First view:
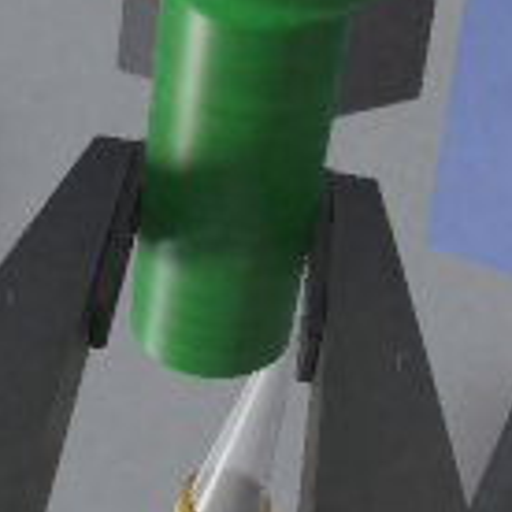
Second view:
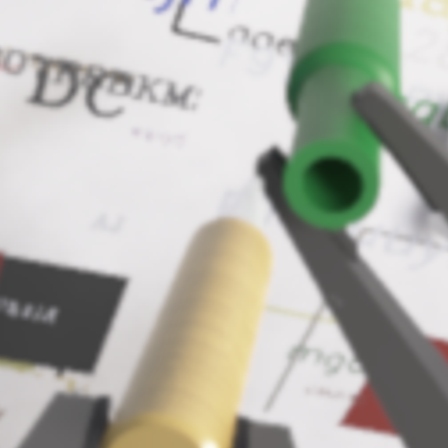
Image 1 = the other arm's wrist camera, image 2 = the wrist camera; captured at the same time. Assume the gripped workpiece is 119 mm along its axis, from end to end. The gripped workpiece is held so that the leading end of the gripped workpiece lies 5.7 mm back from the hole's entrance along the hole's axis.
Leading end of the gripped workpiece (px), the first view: (295, 309)
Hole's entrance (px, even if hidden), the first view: (210, 321)
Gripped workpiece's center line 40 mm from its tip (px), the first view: (233, 483)
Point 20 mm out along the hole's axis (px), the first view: (193, 433)
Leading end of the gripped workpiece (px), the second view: (254, 181)
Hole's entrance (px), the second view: (332, 184)
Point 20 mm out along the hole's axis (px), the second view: (327, 228)
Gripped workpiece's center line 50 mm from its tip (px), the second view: (226, 267)
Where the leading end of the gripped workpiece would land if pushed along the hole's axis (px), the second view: (257, 169)
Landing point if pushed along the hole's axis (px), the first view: (302, 276)

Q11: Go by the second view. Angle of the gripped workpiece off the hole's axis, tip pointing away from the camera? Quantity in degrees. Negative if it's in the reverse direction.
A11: 8

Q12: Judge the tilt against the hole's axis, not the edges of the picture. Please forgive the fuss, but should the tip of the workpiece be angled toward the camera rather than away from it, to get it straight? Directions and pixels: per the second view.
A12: Yes

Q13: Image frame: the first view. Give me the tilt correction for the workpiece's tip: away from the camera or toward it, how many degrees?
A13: Away from the camera, 5°

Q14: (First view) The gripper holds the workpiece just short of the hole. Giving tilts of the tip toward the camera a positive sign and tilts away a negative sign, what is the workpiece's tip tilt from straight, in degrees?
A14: +5°
